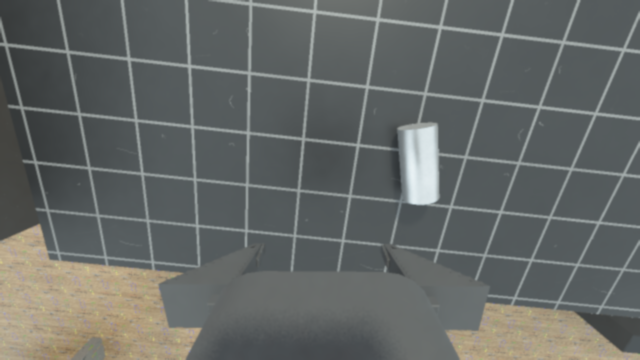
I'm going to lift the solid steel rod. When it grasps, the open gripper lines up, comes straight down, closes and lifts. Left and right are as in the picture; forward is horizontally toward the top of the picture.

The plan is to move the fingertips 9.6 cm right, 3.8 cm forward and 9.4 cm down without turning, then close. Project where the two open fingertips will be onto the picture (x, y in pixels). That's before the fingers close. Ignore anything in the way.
[383, 158] and [462, 158]

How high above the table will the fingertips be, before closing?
1.5 cm

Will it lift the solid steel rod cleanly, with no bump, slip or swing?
Yes

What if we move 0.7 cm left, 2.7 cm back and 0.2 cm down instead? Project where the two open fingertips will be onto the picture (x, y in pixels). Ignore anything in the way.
[258, 278] and [367, 279]

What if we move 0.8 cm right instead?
[277, 247] and [392, 247]

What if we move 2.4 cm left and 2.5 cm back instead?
[233, 278] and [342, 278]

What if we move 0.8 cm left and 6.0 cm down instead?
[271, 208] and [356, 209]
